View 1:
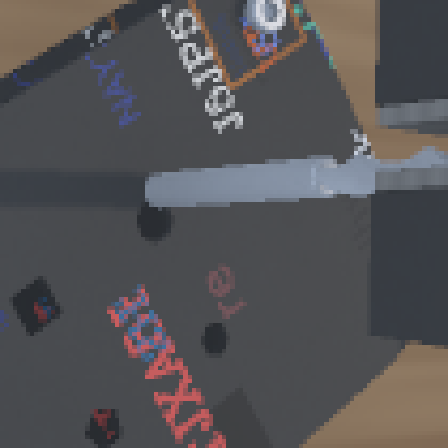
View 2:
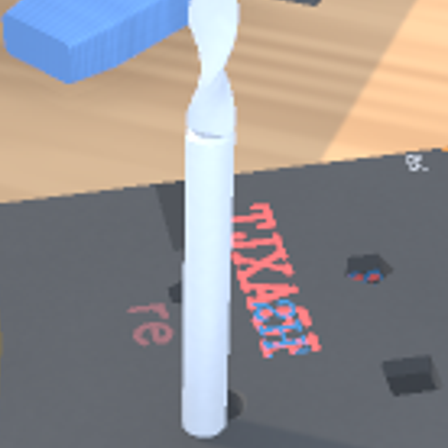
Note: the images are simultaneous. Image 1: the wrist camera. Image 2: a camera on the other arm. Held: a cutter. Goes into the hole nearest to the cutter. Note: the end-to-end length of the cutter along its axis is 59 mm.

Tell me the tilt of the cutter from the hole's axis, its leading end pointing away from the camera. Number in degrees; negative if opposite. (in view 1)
2

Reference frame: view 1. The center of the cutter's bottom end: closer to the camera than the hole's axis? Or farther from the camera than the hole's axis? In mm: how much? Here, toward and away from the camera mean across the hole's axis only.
0.4 mm farther
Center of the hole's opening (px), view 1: (154,220)
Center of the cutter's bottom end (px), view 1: (157,191)
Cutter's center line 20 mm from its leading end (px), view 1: (280,180)
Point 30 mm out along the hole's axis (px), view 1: (363,211)
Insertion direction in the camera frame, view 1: [-0.69, 0.01, 0.73]
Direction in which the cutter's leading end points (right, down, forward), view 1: [-0.66, 0.01, 0.75]
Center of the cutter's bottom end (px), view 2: (204,424)
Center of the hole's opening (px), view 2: (219,403)
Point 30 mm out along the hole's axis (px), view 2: (212,62)
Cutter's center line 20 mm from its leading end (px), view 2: (208,208)
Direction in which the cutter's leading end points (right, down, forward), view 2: [-0.03, 0.80, 0.60]
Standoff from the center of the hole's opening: 0.2 mm
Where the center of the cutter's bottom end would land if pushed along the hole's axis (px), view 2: (204,426)
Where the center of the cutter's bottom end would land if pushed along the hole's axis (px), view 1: (156,191)

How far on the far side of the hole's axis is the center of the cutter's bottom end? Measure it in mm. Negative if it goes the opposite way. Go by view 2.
-2.5

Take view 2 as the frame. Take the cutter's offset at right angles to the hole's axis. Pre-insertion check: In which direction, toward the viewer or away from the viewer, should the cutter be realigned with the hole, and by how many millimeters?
Away from the viewer, 2.5 mm
